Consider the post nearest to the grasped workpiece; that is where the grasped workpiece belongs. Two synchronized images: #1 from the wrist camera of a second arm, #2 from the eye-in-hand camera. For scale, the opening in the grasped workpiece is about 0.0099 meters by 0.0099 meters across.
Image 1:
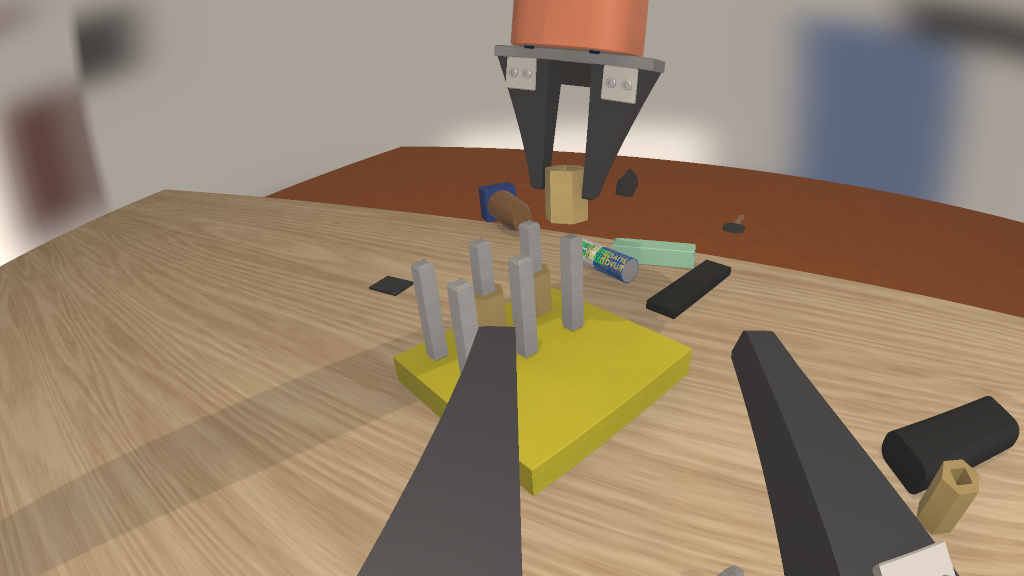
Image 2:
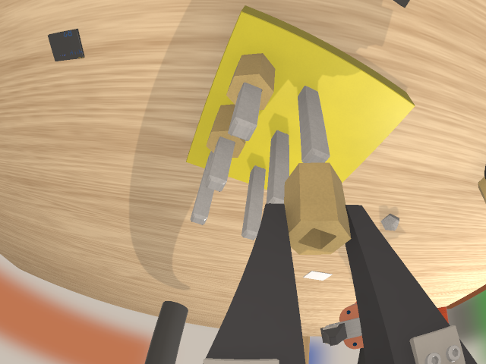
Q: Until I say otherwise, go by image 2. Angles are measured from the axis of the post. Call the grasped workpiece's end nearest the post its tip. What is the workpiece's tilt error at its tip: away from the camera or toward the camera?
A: The tip is off by 5° away from the camera.
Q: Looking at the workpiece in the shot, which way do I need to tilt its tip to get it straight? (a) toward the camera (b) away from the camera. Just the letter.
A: a
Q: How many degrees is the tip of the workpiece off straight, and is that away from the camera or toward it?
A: 5°, away from the camera
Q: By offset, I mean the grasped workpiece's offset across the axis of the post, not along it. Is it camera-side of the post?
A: No.
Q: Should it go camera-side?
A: Yes.
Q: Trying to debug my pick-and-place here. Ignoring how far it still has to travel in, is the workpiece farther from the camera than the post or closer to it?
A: Farther
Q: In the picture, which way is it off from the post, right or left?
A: left
